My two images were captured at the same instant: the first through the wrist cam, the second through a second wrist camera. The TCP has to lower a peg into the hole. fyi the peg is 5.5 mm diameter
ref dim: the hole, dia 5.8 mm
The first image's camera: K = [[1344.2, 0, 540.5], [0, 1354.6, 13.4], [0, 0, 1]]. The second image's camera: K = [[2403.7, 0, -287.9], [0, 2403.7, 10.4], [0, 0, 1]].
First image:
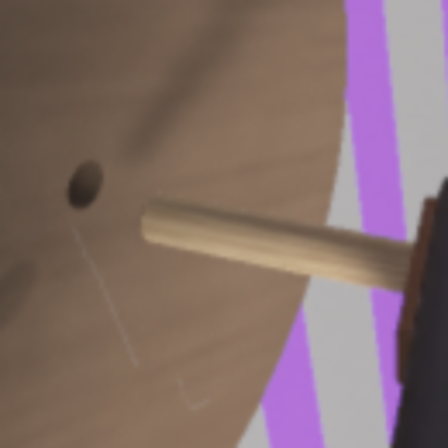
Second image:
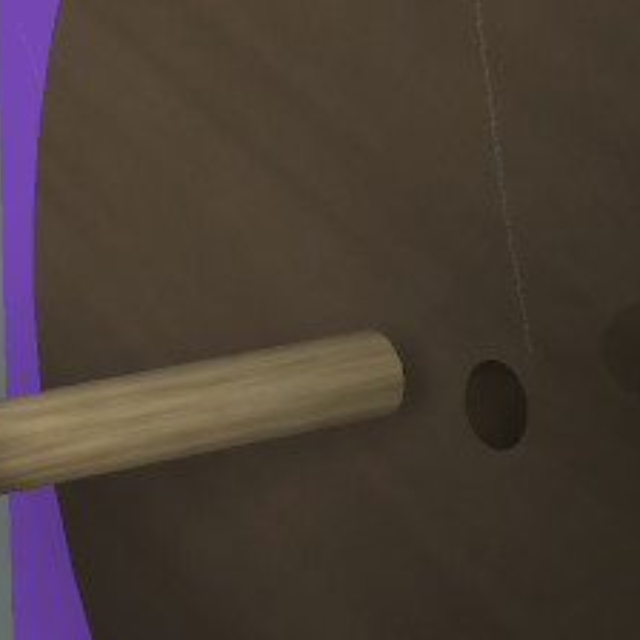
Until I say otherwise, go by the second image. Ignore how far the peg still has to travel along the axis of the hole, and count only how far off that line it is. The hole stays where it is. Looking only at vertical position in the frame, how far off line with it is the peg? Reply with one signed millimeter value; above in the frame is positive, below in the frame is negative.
+2.9 mm

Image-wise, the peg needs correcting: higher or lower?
Lower

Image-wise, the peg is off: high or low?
High

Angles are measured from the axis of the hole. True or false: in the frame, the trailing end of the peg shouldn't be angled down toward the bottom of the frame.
True

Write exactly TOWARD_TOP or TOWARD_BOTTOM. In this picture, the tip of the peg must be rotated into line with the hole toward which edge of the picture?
TOWARD_BOTTOM

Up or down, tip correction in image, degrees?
Down 5°

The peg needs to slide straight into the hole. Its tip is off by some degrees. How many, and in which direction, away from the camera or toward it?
2 degrees, toward the camera.

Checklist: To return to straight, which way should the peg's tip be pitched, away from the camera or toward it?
The tip should be pitched 2° away from the camera.
